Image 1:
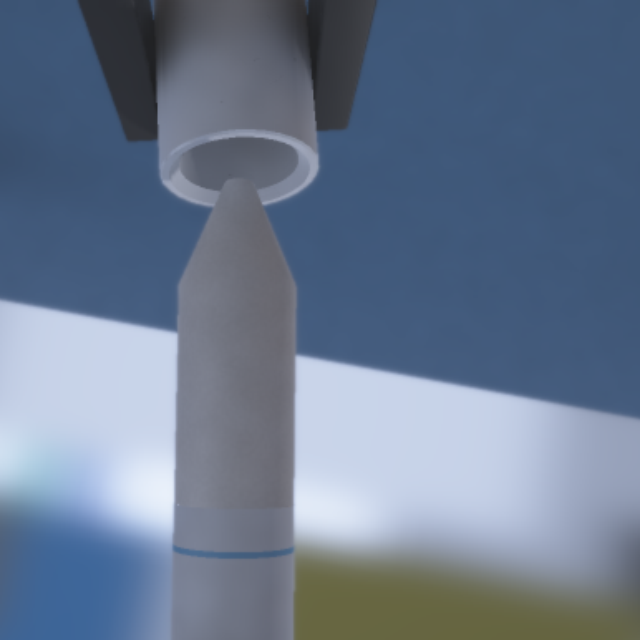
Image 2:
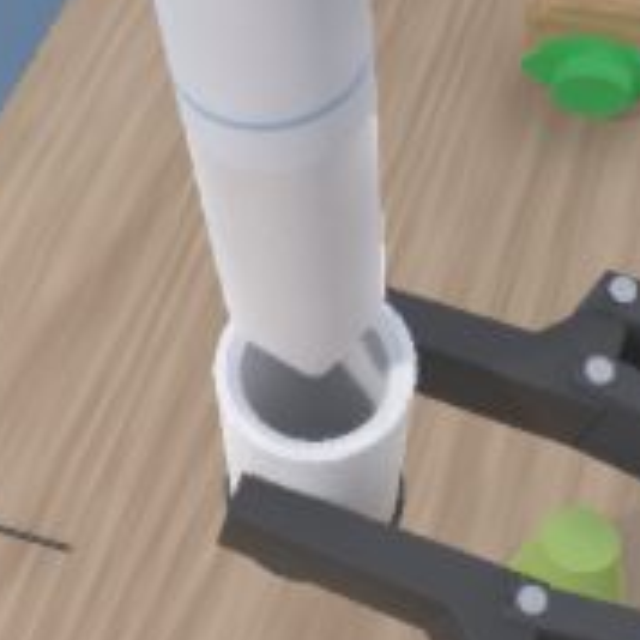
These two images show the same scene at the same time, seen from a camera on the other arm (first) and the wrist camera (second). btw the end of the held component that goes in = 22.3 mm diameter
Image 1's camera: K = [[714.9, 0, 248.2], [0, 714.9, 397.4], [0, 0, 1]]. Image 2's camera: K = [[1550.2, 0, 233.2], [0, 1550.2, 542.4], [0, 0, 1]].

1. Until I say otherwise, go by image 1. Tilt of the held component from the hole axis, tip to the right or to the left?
right
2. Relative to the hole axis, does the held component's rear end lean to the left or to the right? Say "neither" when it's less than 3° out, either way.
left
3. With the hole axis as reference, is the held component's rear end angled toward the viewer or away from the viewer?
away
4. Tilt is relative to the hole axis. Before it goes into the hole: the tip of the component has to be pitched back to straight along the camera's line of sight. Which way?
Away from the lens
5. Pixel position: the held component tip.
(239, 183)
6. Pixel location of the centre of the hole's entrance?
(239, 174)
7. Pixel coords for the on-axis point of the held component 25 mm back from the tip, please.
(237, 312)
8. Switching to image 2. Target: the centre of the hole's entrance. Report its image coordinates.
(314, 365)
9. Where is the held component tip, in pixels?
(315, 359)
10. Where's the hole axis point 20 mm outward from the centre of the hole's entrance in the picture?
(315, 306)
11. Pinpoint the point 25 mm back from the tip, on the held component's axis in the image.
(301, 266)
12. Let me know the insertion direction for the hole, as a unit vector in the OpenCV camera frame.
[0.05, 0.30, 0.95]
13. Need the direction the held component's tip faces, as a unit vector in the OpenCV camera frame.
[0.12, 0.39, 0.91]
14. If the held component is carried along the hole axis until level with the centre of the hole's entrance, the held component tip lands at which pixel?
(315, 364)
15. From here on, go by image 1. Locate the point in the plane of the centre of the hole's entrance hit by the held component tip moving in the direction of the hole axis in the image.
(238, 174)
